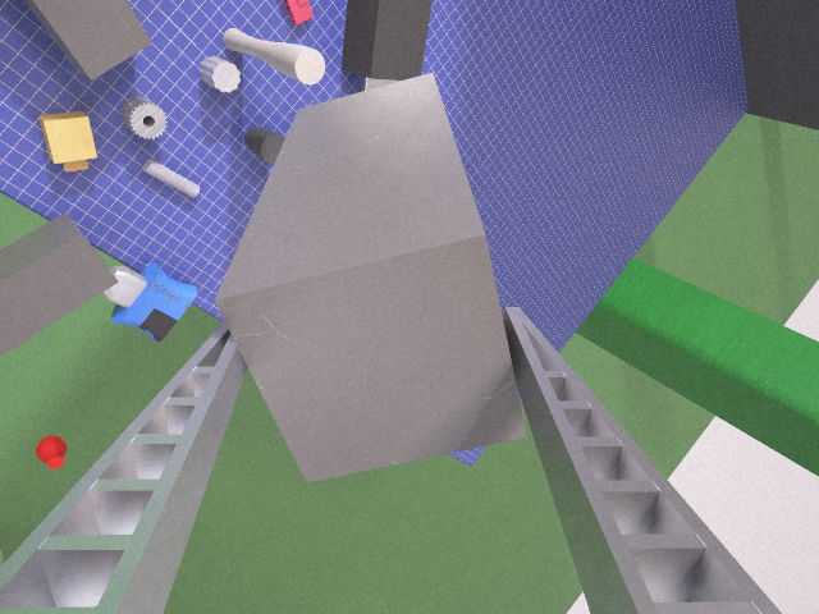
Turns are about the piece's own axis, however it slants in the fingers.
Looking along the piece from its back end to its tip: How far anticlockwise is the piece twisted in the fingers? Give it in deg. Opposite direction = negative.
17
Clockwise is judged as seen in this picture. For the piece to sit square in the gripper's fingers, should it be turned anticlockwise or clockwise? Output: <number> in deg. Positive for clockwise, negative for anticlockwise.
17
